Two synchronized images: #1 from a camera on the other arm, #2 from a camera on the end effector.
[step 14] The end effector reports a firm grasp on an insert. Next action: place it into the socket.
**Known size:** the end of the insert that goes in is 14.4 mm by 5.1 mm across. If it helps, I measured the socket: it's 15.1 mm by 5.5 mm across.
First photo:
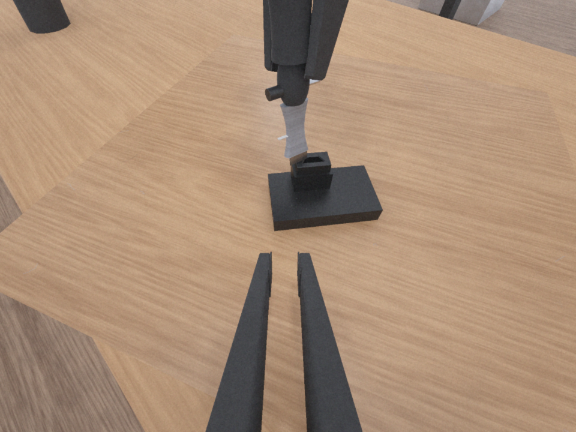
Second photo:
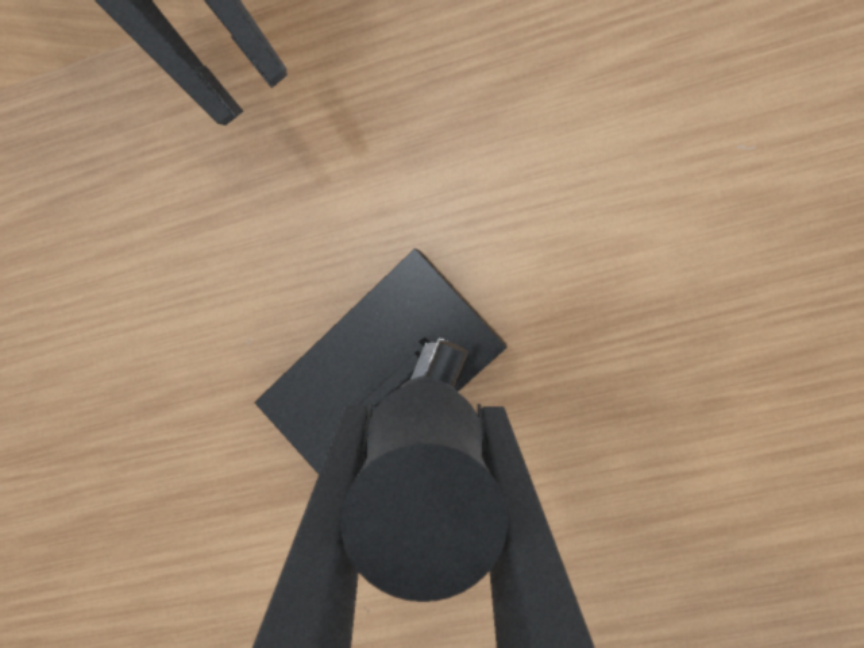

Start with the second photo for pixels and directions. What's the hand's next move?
Tilt the insert's back end 8° left and 4° toward the top of the picture, pivoting on its leading end. Roll it 25° clockwise, as seen from its back end. Move the insert 7.7 mm left and 9.1 mm toward the bottom of the picture. Then slide it straight in.
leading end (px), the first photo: [296, 160]
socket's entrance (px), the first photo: [312, 159]
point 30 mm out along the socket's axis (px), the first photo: [317, 122]
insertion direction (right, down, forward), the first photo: [-0.01, 0.56, 0.83]
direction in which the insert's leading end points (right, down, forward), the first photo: [0.06, 0.67, 0.74]
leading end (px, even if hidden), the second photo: [424, 367]
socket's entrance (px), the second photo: [400, 396]
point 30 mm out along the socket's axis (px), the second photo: [378, 419]
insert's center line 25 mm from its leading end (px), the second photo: [424, 388]
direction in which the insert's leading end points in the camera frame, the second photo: [-0.01, -0.14, 0.99]
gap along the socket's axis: 1.4 mm
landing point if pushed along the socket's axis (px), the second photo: [425, 367]
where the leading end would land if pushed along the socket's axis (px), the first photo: [296, 161]
